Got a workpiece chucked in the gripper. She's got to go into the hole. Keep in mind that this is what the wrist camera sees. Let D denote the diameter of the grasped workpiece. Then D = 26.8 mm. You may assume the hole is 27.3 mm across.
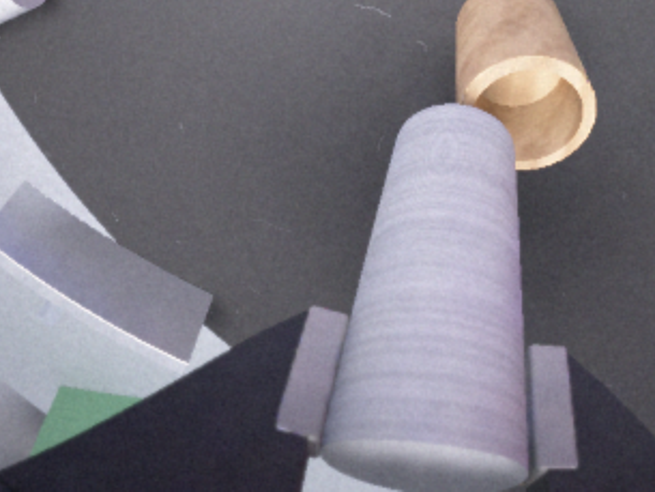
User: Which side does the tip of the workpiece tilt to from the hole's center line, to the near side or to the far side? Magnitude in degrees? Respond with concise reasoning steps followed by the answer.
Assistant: Tip at (455, 153)
50 mm back along its center line: (435, 346)
If it were straight, that would be at (458, 349)
The difference has a component of 3.3 px to the near side
At about 3.08 px/mm, that's 3.3 / 3.08 = 1.1 mm
Its tail end leans asin(1.1 / 50) = 1° that way, so its tip points to the far side
Final answer: 1° to the far side
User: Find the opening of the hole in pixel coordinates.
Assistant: (527, 118)
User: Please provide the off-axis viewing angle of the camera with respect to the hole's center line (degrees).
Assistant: 37
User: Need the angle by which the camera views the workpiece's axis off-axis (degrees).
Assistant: 39
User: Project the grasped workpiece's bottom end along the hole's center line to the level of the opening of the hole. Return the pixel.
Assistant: (454, 127)
